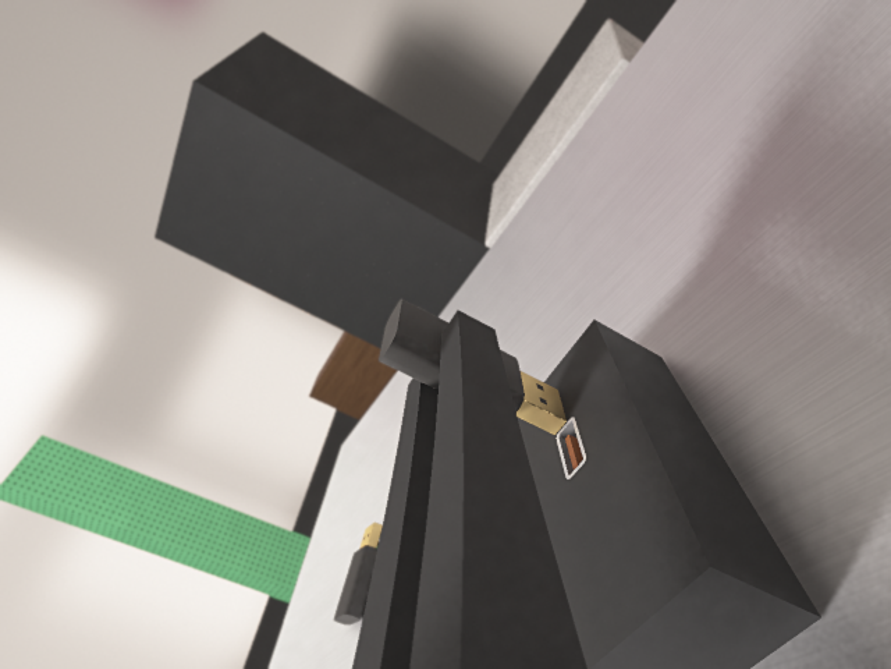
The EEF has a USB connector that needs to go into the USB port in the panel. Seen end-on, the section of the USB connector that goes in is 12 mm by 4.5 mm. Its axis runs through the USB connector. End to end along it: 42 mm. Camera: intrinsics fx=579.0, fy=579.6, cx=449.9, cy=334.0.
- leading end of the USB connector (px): [556, 411]
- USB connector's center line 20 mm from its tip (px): [480, 373]
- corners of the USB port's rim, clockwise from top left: [572, 419], [584, 459], [568, 476], [558, 435]
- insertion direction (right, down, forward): [0.86, 0.44, 0.25]
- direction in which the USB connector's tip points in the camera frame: [0.86, 0.44, 0.25]
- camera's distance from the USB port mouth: 12.2 cm
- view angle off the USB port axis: 61°
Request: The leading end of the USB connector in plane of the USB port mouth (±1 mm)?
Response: yes
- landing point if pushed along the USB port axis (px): [557, 412]
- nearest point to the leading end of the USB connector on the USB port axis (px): [570, 446]
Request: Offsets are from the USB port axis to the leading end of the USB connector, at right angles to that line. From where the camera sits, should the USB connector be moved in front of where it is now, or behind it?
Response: in front
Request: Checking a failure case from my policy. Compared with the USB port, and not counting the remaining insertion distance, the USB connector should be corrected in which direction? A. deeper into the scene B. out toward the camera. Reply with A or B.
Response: B
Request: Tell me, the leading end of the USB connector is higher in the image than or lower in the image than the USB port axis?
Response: higher
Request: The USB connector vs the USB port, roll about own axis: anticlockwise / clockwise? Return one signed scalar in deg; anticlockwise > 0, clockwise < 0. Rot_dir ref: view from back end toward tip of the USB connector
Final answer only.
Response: 0
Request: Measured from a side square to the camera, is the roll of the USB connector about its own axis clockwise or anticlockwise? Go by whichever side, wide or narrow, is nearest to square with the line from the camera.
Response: clockwise
